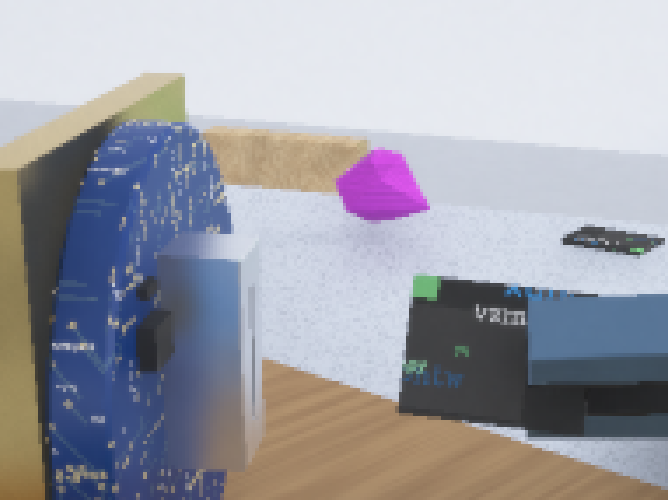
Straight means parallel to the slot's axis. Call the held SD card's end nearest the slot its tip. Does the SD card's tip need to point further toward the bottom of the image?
Yes
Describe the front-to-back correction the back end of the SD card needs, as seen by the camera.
Leaning away from the camera
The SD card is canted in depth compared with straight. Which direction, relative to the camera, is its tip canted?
Away from the camera
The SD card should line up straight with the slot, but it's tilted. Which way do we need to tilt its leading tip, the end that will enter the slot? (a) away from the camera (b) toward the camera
b
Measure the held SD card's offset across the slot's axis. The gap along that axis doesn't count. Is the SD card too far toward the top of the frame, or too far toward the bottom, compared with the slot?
Too far toward the top
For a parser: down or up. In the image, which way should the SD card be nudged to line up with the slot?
down
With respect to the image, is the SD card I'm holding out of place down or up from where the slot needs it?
up
